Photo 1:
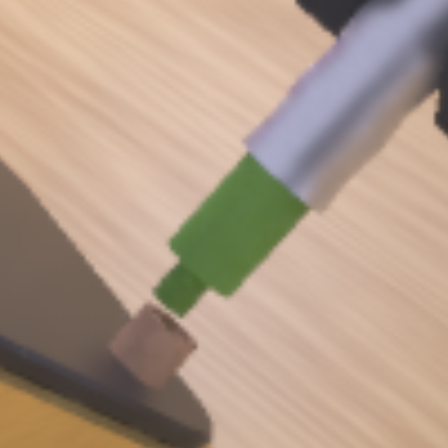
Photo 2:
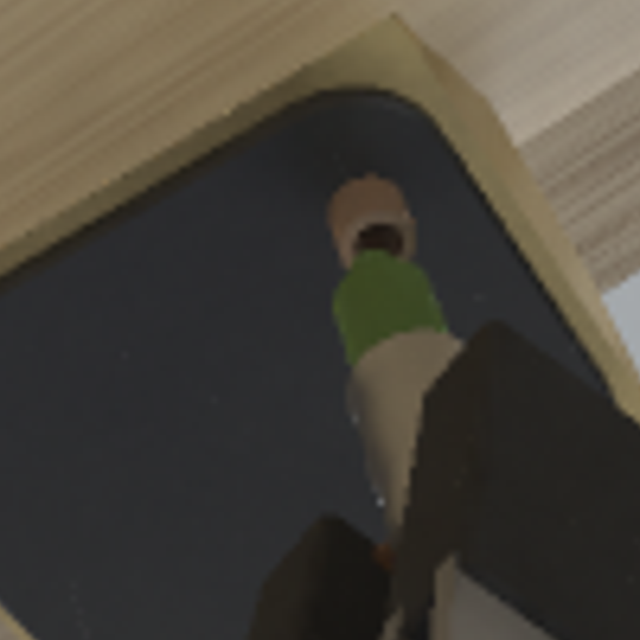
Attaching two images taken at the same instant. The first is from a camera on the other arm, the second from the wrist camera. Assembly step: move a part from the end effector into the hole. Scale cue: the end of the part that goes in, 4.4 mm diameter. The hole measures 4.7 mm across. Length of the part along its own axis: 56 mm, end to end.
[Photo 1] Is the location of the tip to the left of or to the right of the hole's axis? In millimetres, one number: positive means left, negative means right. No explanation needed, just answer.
1.8
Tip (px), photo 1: [167, 304]
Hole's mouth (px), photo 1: [172, 325]
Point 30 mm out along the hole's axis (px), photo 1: [369, 105]
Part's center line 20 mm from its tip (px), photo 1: [297, 160]
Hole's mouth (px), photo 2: [378, 245]
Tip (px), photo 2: [372, 269]
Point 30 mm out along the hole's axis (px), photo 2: [451, 455]
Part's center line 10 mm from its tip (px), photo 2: [394, 333]
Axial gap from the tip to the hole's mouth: 1.3 mm
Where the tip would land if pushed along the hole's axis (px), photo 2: [369, 261]
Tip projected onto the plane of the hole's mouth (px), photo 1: [159, 313]
